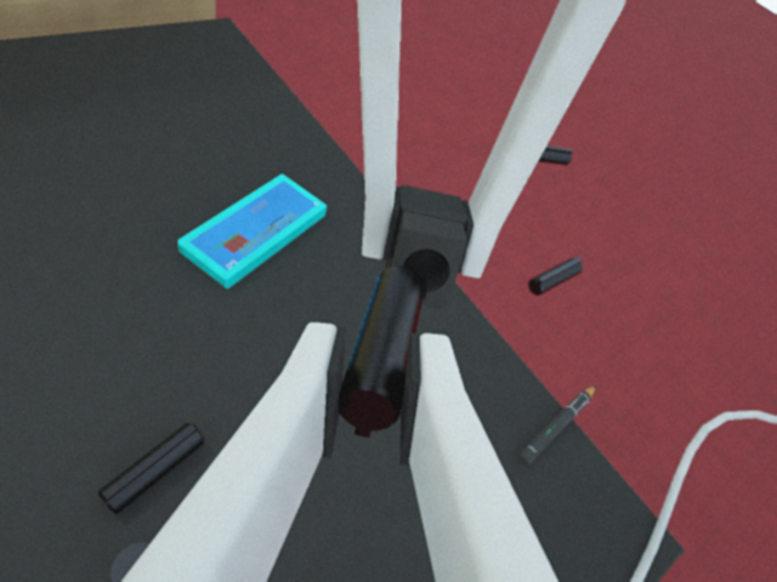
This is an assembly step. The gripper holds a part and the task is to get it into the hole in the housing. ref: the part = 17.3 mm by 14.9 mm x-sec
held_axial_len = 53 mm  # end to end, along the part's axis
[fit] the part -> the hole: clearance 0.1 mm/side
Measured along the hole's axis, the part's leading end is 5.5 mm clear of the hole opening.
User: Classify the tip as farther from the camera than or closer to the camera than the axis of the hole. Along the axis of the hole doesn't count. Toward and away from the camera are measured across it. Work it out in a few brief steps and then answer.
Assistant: Tip at [400, 285], hole at [425, 271]
Gap along the axis ≈ 5.5 mm
Pushed straight in, it lands at [401, 278]
Its miss has a component of 6.3 px farther from the camera
Scale that way ≈ 2.9 px/mm
Offset = 6.3 / 2.9 = 2.2 mm
Answer: Farther
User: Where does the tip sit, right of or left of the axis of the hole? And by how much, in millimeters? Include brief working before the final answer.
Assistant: Tip at [400, 285], hole at [425, 271]
Gap along the axis ≈ 5.5 mm
Pushed straight in, it lands at [401, 278]
Its miss has a component of 25.0 px left
Scale that way ≈ 3.19 px/mm
Offset = 25.0 / 3.19 = 7.8 mm
Answer: 7.8 mm left
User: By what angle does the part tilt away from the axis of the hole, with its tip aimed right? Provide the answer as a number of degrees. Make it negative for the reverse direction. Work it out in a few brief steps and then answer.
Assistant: Tip at [400, 285]
50 mm back along its center line: [369, 401]
If it were straight, that would be at [397, 381]
The difference has a component of 29.2 px left
At about 4.38 px/mm, that's 29.2 / 4.38 = 6.7 mm
Its back end leans asin(6.7 / 50) = 8° that way, so its tip points right
Answer: +8
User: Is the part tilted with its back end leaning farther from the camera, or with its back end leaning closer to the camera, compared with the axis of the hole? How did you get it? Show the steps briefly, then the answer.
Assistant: Tip at [400, 285]
50 mm back along its center line: [369, 401]
If it were straight, that would be at [397, 381]
The difference has a component of 22.4 px farther from the camera
At about 3.57 px/mm, that's 22.4 / 3.57 = 6.3 mm
Its back end leans asin(6.3 / 50) = 7° that way, so its tip points closer to the camera
Answer: Farther
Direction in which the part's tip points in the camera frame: [0.15, -0.55, 0.82]
